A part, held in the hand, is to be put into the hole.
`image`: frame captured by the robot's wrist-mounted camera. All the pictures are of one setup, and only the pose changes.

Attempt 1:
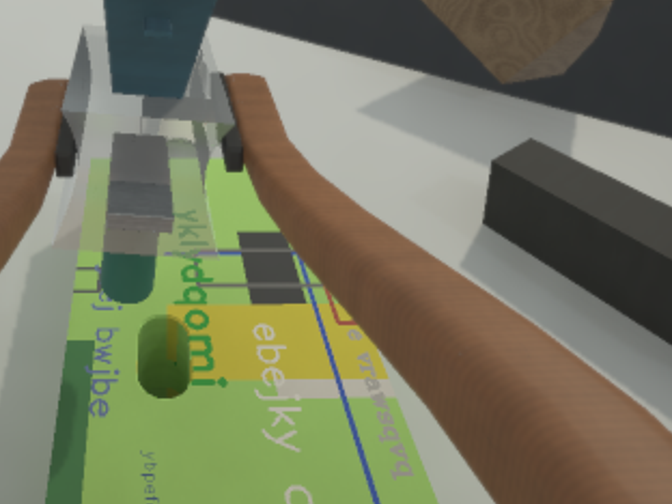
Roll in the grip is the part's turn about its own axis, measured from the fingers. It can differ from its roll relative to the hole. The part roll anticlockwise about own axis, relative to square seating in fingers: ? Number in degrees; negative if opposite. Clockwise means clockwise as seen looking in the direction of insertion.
0
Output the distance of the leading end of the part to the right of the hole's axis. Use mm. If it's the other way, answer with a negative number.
-6
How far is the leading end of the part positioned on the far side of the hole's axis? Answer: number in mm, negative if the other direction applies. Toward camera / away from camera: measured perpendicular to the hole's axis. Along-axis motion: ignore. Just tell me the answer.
1
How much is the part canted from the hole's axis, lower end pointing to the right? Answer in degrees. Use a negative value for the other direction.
-5
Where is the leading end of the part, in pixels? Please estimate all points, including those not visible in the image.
(127, 271)

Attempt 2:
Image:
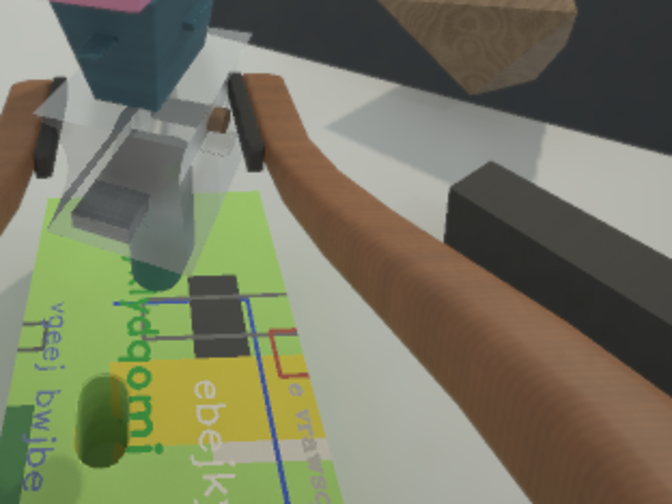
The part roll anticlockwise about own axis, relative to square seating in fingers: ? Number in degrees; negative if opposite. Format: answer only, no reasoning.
-24
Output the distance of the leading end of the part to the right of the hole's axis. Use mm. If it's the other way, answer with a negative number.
12
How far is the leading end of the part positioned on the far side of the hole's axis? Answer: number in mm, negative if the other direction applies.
7
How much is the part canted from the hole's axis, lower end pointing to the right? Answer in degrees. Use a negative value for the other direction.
1
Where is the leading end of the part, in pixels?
(164, 257)

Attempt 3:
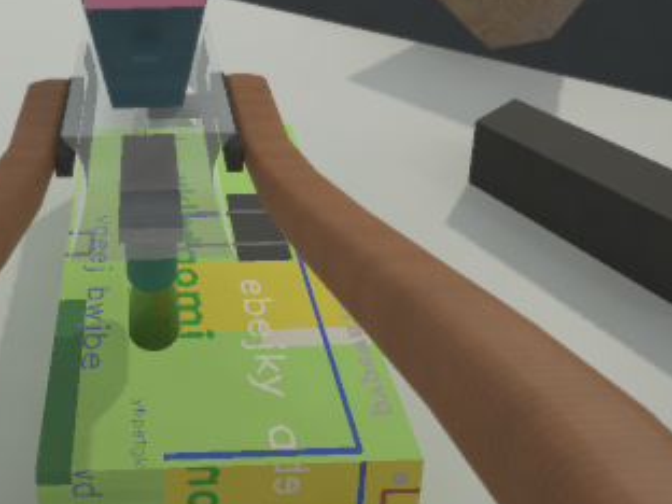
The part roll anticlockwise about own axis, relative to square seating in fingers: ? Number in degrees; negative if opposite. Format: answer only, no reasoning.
0
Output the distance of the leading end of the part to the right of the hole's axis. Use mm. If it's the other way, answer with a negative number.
0
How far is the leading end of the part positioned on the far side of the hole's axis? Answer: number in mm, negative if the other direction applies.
0
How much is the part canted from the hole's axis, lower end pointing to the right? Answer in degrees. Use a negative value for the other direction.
0
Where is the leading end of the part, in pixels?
(151, 258)

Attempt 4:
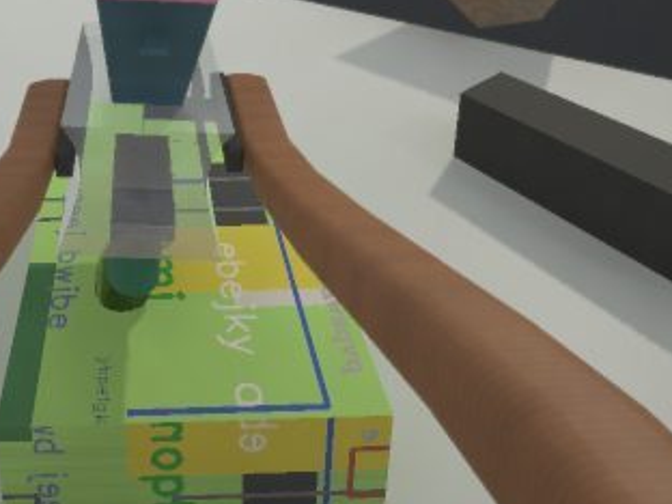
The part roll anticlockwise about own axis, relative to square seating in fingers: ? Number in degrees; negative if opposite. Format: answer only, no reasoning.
0
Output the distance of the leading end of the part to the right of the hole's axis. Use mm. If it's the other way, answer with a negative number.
2
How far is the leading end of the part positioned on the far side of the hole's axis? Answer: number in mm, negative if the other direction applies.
-1
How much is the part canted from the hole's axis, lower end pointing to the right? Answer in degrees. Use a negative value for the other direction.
-5
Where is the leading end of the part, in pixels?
(133, 262)

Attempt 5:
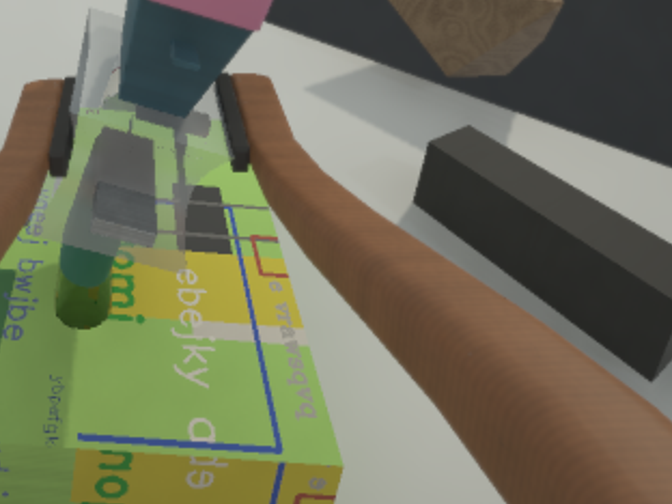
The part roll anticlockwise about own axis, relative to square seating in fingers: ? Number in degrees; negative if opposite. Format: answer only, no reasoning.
0
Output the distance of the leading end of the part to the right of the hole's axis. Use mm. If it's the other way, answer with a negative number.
-1
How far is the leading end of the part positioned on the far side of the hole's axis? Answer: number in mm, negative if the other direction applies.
2
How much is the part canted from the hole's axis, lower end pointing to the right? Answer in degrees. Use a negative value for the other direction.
-12
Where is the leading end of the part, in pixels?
(84, 252)

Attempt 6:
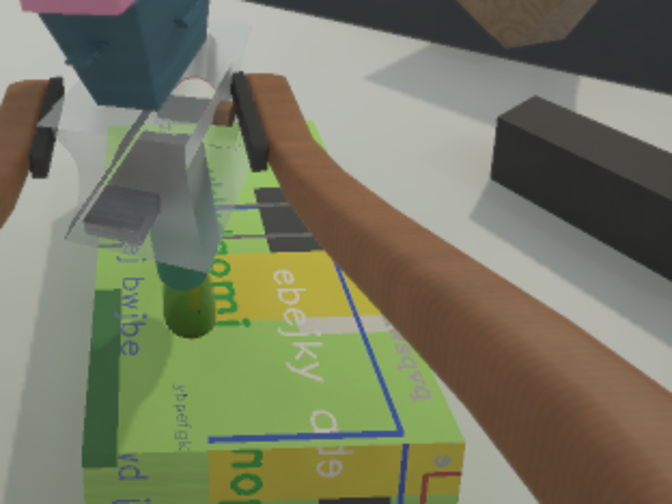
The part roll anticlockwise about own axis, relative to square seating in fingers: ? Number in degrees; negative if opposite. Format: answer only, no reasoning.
-25
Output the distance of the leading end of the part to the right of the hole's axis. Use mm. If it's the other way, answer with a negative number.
0
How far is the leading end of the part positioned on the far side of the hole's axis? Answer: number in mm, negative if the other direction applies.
-2
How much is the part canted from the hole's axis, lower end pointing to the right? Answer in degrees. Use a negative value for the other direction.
8
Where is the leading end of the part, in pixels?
(190, 256)

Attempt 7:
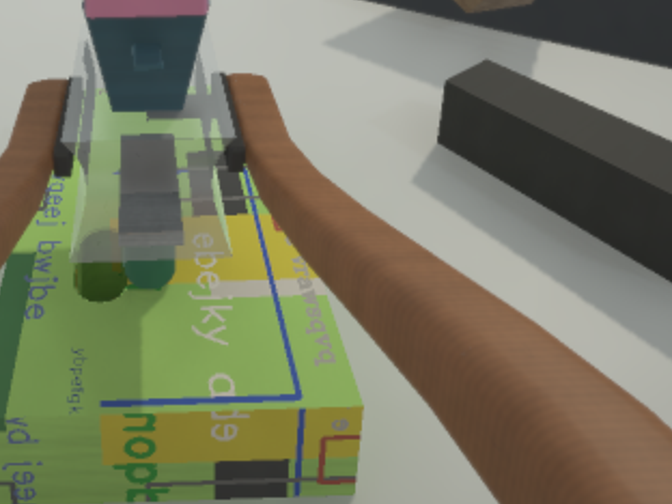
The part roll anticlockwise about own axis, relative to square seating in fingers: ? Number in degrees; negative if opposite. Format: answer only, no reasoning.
0
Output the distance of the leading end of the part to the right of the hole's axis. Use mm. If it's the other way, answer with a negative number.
8
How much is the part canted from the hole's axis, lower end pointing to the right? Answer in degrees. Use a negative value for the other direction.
0
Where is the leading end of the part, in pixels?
(149, 254)

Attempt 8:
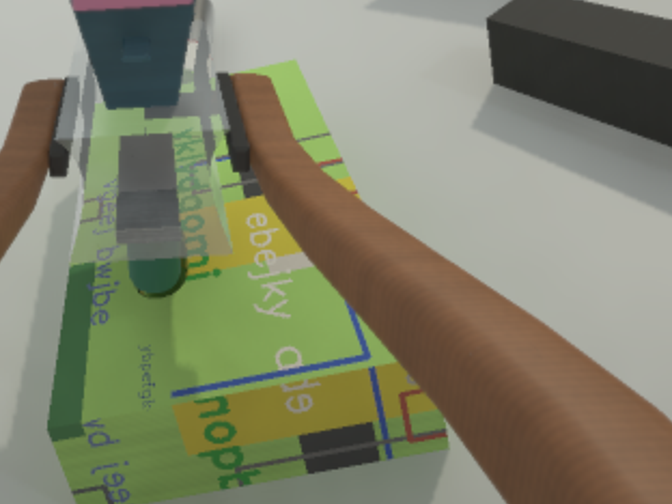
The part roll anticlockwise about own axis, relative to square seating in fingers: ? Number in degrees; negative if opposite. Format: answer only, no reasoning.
0
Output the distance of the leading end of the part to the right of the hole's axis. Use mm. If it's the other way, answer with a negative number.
-1
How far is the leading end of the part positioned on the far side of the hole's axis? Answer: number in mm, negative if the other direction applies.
-2
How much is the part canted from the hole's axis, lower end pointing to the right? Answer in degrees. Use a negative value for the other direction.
-11
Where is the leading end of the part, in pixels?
(154, 258)
